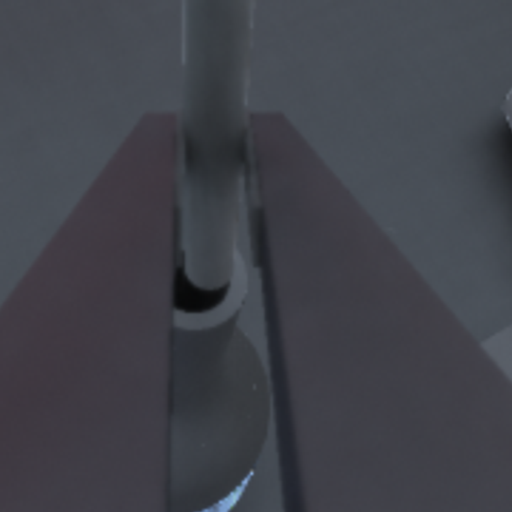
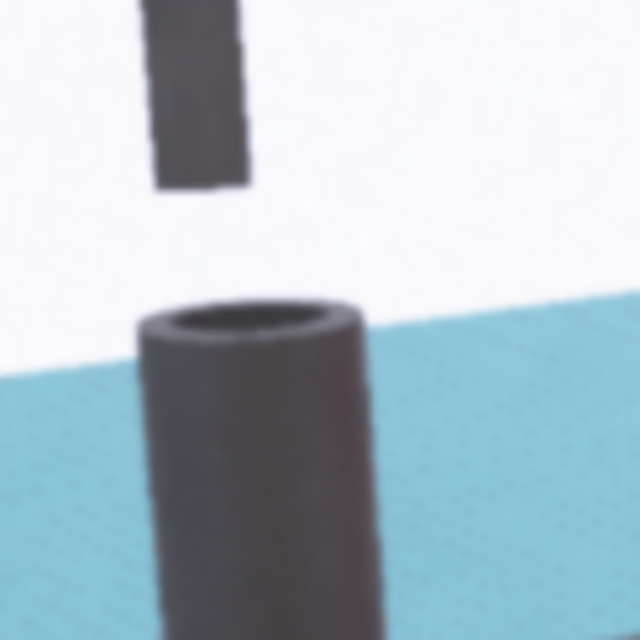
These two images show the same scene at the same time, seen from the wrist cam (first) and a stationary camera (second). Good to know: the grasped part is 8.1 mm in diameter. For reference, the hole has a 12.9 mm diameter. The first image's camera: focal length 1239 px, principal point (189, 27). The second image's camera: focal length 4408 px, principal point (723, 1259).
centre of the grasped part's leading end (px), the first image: (209, 265)
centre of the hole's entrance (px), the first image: (192, 277)
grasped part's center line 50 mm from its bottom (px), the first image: (214, 103)
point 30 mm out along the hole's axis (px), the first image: (212, 194)
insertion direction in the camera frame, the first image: [-0.09, 0.57, 0.81]
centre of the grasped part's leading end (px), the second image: (203, 190)
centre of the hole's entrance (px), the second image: (249, 317)
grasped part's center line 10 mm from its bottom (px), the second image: (194, 57)
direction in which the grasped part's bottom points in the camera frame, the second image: [0.04, 0.95, 0.30]
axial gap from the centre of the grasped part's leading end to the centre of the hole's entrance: 10 mm
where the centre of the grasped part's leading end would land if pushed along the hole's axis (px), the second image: (214, 322)
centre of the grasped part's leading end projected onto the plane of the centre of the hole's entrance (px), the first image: (203, 291)
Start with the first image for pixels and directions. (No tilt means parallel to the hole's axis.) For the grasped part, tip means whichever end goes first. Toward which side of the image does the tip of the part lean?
Right
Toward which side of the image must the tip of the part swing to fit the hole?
Left
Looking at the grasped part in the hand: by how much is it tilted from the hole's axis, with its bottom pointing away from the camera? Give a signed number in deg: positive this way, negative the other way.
1
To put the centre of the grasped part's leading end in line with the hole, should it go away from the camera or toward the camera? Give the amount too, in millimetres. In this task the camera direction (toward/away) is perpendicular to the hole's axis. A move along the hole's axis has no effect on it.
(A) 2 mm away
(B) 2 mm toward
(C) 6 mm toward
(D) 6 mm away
A
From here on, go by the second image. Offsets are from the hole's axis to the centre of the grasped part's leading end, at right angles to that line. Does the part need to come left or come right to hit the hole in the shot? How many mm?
Right, 3 mm
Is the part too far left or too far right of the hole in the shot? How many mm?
Left, 3 mm
